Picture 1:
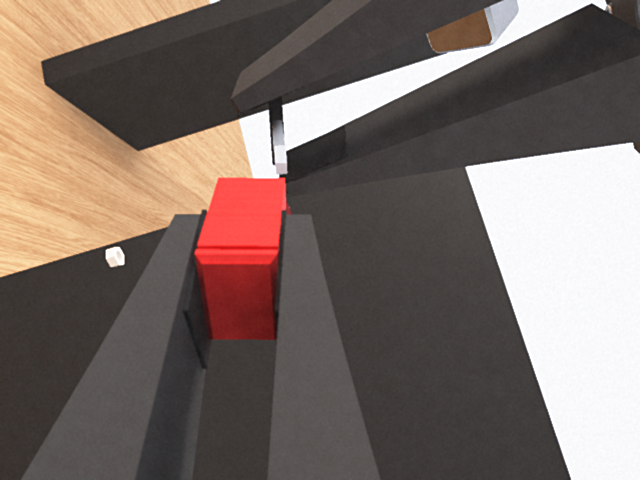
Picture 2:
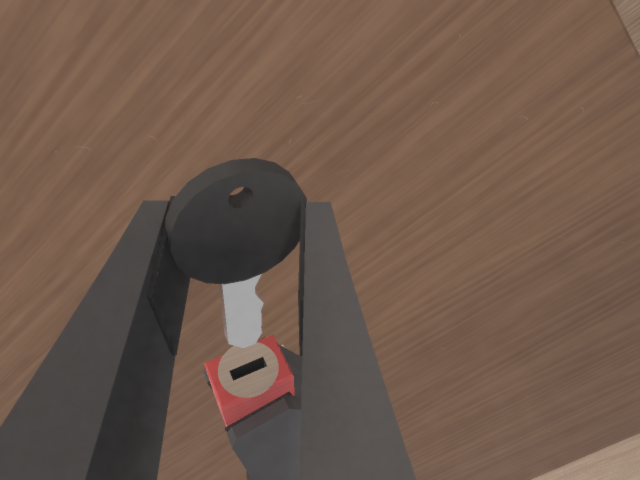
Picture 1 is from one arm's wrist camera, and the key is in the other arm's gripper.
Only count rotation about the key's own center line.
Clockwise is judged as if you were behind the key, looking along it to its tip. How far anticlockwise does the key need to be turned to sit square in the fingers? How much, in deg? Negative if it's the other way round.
-25
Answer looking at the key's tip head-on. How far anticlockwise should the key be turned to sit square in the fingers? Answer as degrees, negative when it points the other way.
+25
